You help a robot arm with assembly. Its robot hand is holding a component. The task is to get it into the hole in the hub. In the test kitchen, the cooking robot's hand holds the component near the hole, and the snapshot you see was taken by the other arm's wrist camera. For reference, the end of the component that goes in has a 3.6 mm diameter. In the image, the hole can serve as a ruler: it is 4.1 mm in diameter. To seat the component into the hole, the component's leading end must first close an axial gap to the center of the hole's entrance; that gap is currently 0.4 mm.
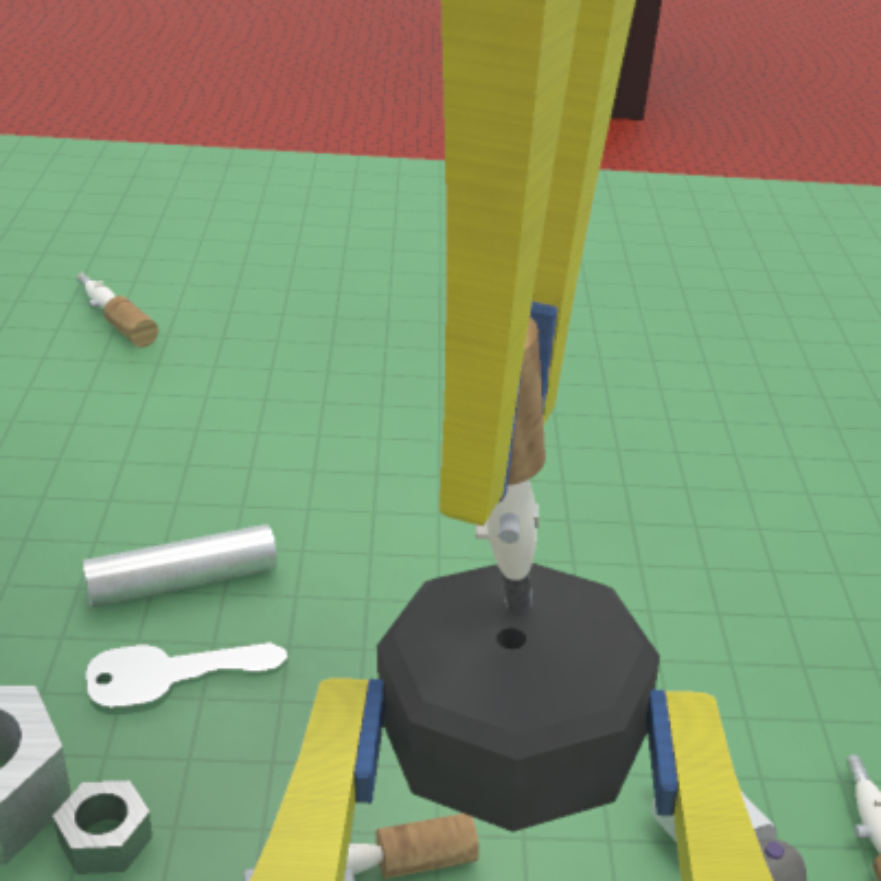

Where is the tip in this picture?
[519, 606]

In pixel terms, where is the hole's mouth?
[511, 638]

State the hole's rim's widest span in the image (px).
31 px

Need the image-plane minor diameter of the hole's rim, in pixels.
21 px

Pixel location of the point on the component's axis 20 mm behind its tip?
[509, 500]

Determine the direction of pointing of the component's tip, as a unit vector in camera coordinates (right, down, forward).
[0.09, 0.73, 0.68]

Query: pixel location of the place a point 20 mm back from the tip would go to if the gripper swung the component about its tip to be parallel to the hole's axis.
[525, 489]

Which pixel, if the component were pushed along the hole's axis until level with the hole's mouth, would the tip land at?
[519, 608]

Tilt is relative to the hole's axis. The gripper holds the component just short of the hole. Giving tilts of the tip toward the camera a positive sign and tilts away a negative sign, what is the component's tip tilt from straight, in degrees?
-7°

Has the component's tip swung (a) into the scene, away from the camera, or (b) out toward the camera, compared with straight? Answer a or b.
a

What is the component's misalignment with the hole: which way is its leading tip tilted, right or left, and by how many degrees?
Right, 5 degrees

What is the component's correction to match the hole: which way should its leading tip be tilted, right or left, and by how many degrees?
Left, 5 degrees

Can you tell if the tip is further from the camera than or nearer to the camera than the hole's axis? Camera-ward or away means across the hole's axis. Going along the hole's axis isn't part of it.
Further
